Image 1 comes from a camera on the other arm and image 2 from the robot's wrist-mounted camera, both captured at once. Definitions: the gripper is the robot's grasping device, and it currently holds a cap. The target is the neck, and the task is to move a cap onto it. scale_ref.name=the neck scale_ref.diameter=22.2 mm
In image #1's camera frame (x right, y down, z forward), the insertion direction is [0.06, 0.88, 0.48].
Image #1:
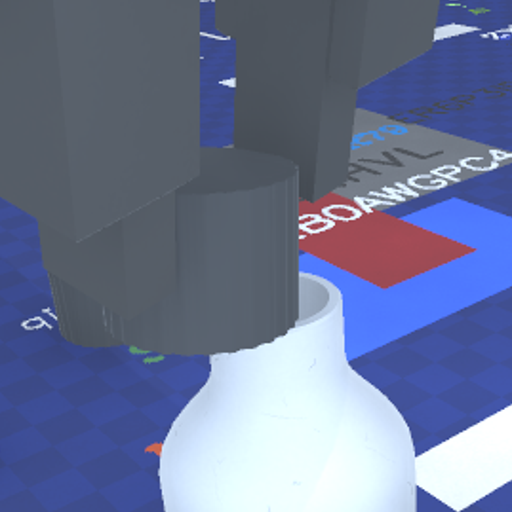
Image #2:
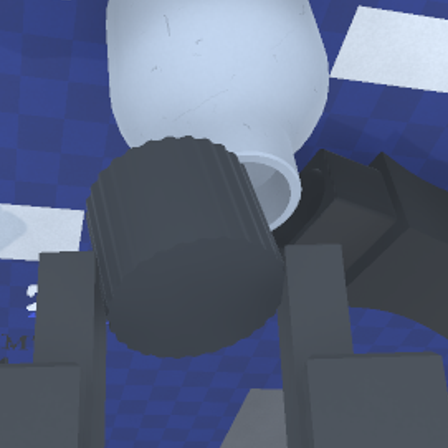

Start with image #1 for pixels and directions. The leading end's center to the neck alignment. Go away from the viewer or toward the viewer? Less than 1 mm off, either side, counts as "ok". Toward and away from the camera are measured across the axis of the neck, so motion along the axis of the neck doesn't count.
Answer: away

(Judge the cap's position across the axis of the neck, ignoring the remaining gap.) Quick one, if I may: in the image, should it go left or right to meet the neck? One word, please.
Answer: right

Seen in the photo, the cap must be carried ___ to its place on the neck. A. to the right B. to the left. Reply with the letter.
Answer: A

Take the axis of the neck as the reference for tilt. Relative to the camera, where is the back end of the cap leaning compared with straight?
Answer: Away from the camera

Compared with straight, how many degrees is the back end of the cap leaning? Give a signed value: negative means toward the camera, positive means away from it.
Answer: +5.7°

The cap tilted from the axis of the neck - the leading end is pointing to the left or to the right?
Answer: left

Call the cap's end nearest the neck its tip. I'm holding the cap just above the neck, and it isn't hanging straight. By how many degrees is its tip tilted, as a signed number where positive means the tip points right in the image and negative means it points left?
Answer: -4.5°
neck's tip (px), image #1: [272, 299]
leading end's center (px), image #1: [202, 316]
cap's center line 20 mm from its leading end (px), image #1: [196, 188]
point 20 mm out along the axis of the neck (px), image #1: [262, 181]
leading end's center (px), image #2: [168, 203]
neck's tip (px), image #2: [240, 200]
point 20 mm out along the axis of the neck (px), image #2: [257, 286]
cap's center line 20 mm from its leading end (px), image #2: [194, 288]
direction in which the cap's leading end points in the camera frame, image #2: [-0.22, -0.78, 0.59]
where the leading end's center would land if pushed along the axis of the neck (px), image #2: [167, 195]
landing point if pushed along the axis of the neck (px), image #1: [203, 328]

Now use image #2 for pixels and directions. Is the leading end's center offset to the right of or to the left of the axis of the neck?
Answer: left

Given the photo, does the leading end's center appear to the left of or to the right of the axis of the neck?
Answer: left

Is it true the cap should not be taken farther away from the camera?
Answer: No
